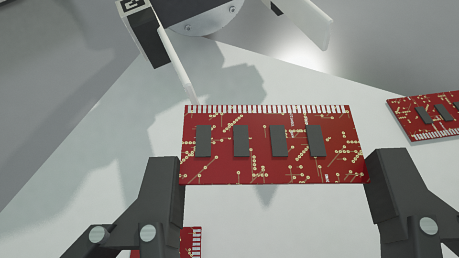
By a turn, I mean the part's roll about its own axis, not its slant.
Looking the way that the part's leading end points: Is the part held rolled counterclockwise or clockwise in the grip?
Clockwise

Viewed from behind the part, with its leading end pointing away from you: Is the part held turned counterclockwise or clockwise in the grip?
Clockwise

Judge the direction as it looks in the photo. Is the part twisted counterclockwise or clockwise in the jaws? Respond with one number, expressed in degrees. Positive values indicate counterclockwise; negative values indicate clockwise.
-5
